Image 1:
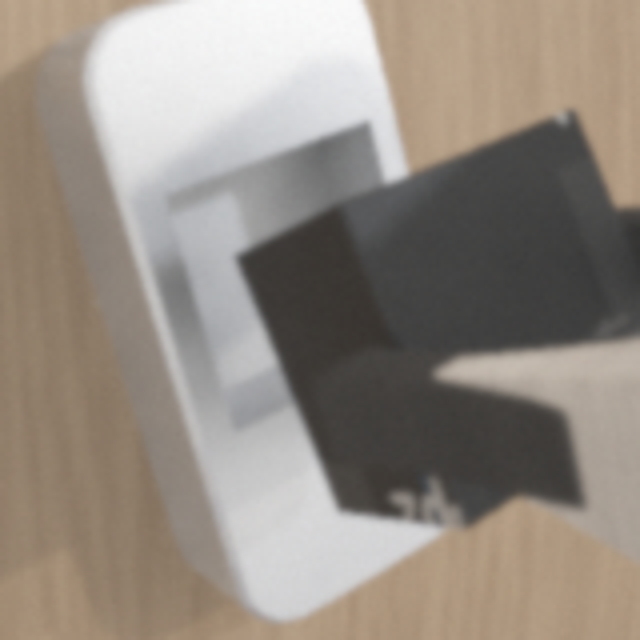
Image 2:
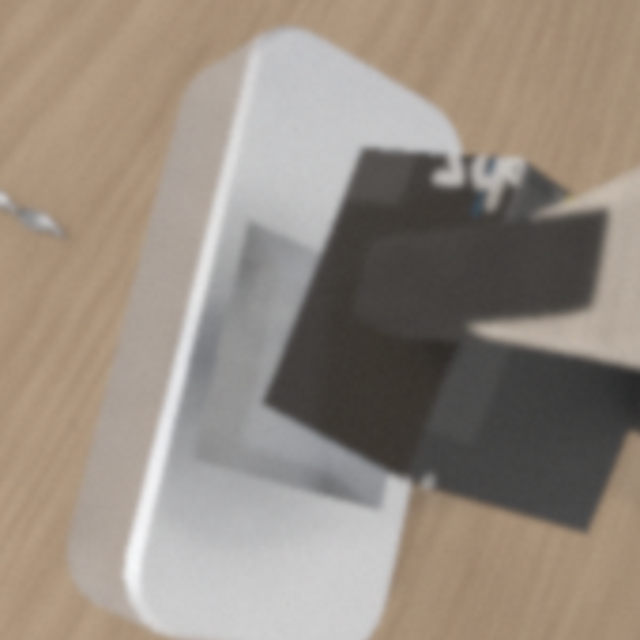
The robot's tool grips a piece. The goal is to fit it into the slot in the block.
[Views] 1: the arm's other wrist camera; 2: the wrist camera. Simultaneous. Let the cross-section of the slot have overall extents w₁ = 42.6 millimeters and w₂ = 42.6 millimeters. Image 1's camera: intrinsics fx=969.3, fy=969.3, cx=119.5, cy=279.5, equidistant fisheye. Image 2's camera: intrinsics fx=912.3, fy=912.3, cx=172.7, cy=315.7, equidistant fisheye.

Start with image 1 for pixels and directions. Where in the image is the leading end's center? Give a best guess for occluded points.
(395, 333)
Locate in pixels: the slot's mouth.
(305, 272)
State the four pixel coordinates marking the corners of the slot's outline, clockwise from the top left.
(164, 194), (370, 119), (421, 338), (234, 433)
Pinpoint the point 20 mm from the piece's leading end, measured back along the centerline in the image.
(466, 317)
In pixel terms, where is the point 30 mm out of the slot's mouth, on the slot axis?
(416, 293)
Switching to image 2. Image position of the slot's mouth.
(318, 371)
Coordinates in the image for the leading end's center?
(405, 317)
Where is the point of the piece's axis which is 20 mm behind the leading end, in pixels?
(491, 344)
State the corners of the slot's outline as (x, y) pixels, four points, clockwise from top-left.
(248, 219), (421, 299), (381, 511), (192, 459)
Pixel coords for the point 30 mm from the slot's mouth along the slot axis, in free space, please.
(436, 362)
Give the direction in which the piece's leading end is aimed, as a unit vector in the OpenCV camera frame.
[-0.42, -0.19, 0.89]
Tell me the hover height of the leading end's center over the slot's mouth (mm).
21.5
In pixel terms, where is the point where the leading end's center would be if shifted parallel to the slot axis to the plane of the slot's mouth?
(325, 328)
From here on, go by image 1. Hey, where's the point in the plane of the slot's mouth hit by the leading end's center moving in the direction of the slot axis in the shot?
(319, 314)
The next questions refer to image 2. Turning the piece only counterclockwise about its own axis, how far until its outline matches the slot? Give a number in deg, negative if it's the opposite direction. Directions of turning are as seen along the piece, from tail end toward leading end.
0
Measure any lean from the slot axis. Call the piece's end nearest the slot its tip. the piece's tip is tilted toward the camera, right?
no
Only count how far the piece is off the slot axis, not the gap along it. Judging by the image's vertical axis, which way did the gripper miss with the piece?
Up
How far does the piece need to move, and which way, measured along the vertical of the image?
7.7 mm toward the bottom
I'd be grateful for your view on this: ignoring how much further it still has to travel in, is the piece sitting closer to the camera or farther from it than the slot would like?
farther
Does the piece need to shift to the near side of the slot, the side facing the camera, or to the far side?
near
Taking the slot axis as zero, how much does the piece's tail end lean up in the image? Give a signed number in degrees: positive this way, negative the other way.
-16
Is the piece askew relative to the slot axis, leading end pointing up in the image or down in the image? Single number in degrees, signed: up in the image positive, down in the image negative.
+16
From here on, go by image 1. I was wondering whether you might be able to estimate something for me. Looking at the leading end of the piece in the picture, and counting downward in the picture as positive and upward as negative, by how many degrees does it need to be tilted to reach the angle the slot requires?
-13°
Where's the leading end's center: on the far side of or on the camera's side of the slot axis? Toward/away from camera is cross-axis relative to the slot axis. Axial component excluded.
Far side
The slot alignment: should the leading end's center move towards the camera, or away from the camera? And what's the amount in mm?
4.7 mm towards
